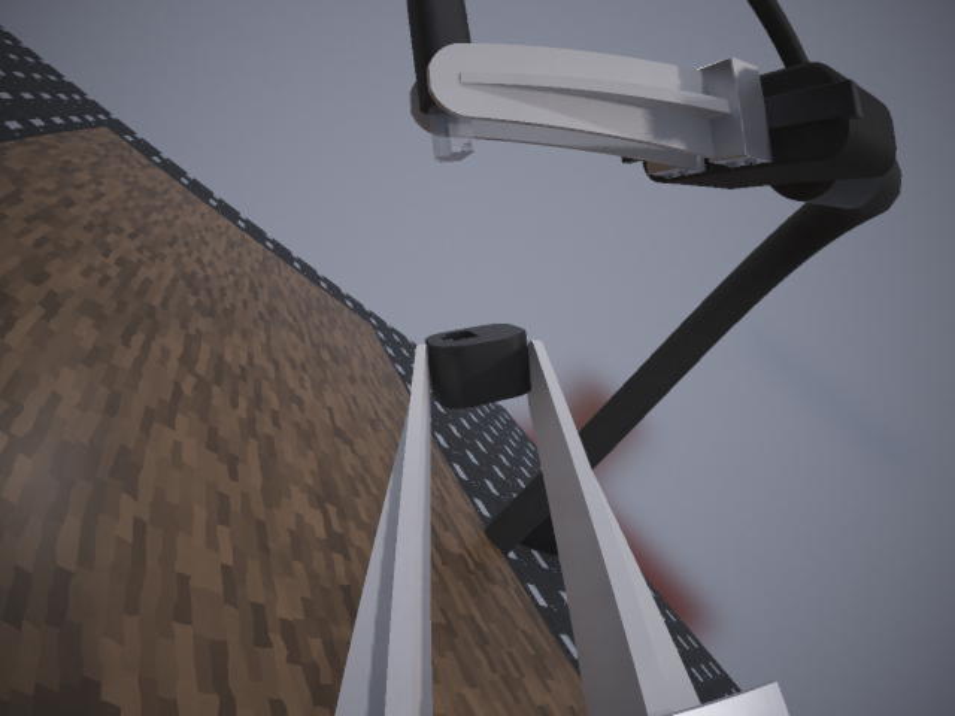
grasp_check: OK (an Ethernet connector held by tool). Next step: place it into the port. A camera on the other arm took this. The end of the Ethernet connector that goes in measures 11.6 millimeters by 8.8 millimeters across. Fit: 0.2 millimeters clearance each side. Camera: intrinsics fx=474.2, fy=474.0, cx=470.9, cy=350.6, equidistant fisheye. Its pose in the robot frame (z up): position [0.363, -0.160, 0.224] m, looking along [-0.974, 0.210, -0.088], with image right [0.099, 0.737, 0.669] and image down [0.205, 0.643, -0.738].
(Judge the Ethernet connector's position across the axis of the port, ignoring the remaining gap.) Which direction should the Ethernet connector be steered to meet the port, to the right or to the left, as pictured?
It should be steered to the left.

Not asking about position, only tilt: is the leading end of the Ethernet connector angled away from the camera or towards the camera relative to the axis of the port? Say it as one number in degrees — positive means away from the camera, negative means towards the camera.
-1

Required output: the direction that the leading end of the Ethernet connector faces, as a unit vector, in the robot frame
[0.02, 0.76, -0.65]

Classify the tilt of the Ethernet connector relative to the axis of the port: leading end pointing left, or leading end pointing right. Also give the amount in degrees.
0°

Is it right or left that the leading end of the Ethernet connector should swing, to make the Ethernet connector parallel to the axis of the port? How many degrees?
0°

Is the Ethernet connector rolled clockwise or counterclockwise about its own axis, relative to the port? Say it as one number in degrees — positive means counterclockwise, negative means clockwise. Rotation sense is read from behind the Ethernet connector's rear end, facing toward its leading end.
+5

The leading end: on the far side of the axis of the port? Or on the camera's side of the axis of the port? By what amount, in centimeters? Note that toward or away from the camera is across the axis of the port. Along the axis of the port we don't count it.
Can't tell exactly from this view: probably between 0.10 cm to the camera's side and 0.90 cm to the far side. A closer look or another angle would help.
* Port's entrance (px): (461, 335)
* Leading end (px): (456, 157)
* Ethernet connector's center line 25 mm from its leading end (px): (445, 73)
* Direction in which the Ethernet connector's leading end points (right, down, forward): [0.13, 0.97, 0.20]
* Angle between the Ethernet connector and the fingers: 92°
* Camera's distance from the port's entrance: 12.9 cm
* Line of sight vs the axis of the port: 80°
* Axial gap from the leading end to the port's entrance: 4.85 cm
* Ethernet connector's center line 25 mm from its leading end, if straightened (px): (445, 73)
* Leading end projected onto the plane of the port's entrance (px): (479, 331)
